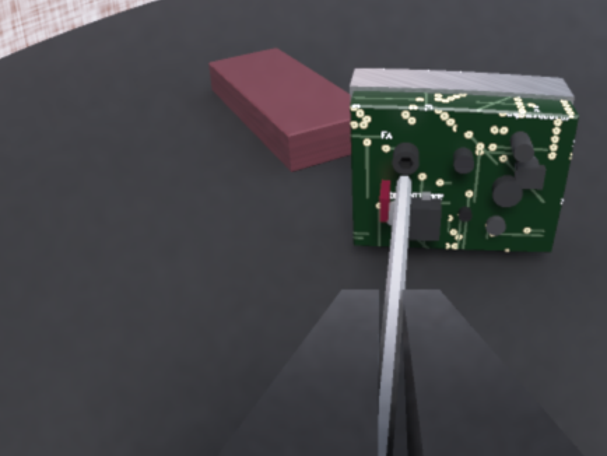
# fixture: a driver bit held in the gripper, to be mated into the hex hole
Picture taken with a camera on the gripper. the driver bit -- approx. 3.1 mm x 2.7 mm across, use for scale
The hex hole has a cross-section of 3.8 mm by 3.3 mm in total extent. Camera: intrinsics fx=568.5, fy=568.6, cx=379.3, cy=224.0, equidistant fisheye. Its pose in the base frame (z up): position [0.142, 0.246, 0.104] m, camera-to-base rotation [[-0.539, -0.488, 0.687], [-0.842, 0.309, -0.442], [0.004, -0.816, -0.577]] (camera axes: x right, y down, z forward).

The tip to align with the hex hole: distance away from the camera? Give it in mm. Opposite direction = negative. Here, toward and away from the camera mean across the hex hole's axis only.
1.4
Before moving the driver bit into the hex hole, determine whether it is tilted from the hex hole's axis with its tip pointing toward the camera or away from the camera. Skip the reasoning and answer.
away
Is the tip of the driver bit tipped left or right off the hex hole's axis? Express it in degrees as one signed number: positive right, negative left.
1
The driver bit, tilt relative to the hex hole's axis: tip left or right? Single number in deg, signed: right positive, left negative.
1
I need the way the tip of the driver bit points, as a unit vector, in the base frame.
[0.80, -0.60, -0.04]
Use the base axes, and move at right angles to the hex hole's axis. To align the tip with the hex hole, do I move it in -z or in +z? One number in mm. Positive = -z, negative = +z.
1.4
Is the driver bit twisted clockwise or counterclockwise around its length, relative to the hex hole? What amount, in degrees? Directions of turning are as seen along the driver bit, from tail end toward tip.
Hard to tell from this view: somewhere between 19° clockwise and 11° counterclockwise. I'd look again from closer, or from another side.
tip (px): (404, 181)
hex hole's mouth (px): (405, 163)
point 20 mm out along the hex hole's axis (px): (403, 209)
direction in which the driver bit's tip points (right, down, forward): [0.08, -0.54, 0.84]
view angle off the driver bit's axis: 29°
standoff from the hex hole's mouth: 10.9 mm
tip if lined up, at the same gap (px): (404, 186)
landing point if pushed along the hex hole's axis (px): (405, 158)
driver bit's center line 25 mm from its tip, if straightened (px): (401, 250)
